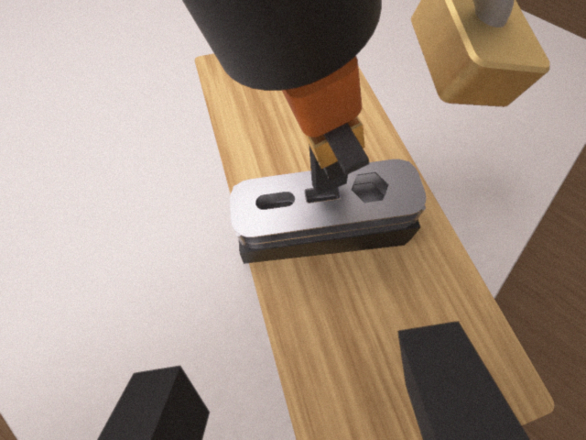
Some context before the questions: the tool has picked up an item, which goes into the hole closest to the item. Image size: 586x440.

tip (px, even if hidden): (329, 184)
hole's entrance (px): (322, 193)
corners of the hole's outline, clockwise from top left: (305, 189), (337, 185), (340, 198), (307, 202)
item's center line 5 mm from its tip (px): (329, 181)
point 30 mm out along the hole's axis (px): (323, 175)
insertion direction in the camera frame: [0.06, 0.41, 0.91]
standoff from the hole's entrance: 11 mm
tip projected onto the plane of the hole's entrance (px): (328, 190)
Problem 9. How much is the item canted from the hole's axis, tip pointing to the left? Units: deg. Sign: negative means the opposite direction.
-2
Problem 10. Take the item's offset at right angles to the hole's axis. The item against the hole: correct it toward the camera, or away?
toward the camera
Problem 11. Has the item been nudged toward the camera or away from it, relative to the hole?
Away from it
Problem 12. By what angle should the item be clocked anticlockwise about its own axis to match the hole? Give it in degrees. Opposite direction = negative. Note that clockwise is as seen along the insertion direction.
-13
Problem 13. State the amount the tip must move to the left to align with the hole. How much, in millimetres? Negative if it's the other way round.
5
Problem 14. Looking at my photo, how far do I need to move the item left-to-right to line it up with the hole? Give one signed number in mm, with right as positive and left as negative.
-5 mm
